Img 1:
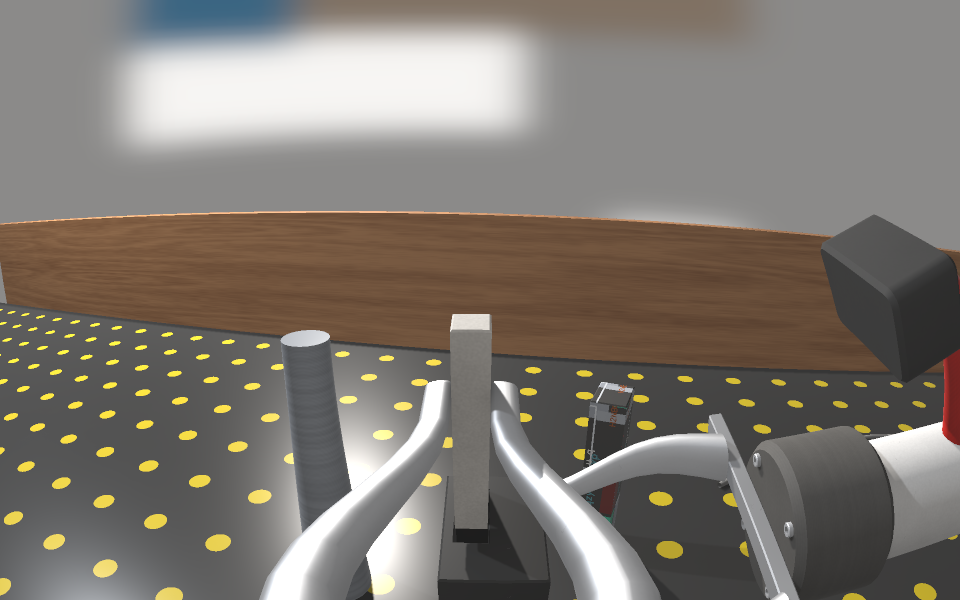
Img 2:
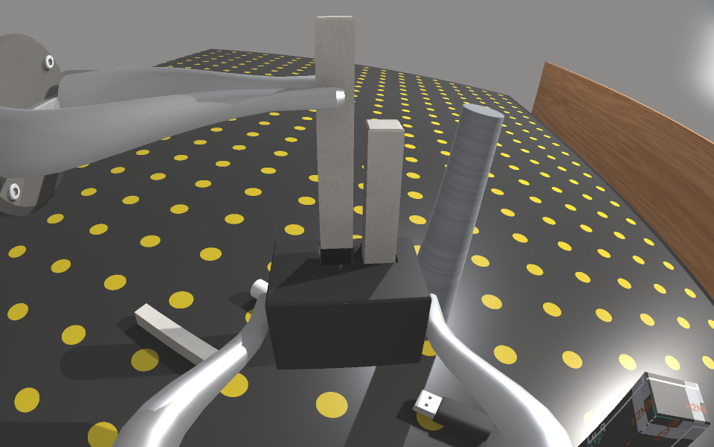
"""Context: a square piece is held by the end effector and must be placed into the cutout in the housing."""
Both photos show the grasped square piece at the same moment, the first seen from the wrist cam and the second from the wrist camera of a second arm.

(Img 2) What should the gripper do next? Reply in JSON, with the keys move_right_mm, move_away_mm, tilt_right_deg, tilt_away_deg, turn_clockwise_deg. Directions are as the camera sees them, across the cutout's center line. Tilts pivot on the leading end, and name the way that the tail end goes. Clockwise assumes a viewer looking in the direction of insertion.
{"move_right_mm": 0.0, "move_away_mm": 0.0, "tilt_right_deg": 0, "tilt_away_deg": 0, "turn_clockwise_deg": 0}
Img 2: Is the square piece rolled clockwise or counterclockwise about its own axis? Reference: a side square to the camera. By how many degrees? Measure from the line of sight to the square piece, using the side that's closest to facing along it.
counterclockwise, 1 degree
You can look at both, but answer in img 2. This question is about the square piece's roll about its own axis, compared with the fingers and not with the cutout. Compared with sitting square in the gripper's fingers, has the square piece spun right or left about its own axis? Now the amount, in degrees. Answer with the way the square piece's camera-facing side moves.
0 degrees
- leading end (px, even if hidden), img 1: [471, 518]
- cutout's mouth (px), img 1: [471, 529]
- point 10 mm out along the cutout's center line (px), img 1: [471, 508]
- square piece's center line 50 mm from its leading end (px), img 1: [471, 385]
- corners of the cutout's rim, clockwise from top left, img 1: [455, 517], [488, 518], [488, 542], [454, 541]
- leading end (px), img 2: [336, 240]
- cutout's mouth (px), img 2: [336, 254]
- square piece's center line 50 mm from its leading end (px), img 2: [334, 84]
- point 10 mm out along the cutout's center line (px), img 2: [336, 228]
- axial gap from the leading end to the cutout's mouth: 5.3 mm
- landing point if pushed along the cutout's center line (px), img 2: [336, 254]
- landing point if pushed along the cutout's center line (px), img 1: [471, 529]
